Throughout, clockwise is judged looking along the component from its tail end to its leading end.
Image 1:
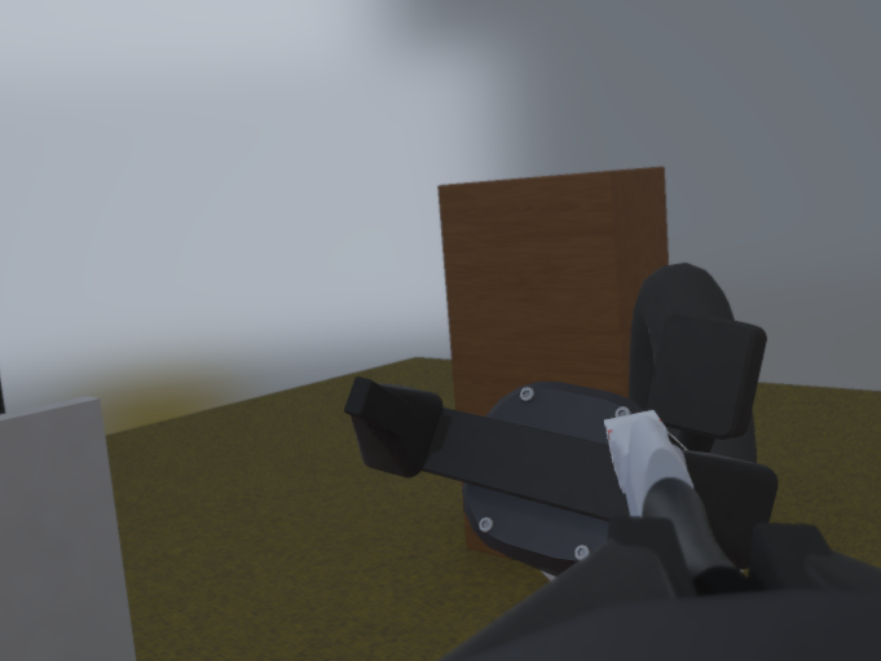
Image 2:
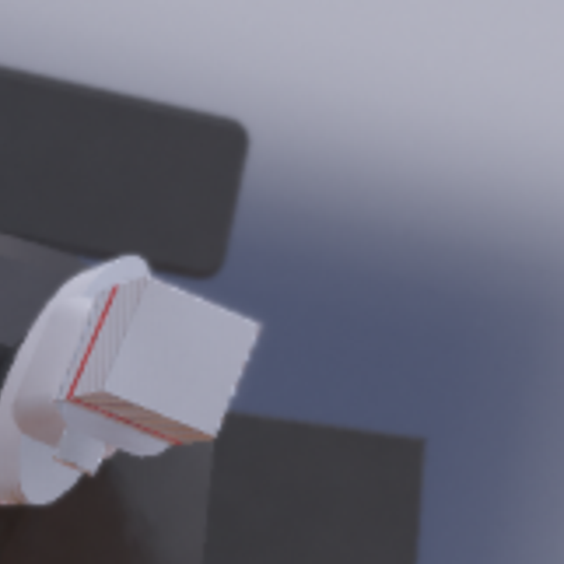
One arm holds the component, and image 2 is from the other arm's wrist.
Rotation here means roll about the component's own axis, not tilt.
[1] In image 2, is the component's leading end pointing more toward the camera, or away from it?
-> Toward
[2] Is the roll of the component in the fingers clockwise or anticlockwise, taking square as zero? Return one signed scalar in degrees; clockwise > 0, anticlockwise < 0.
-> -15
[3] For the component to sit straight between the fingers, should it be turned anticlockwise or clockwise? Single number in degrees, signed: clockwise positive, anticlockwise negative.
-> 15
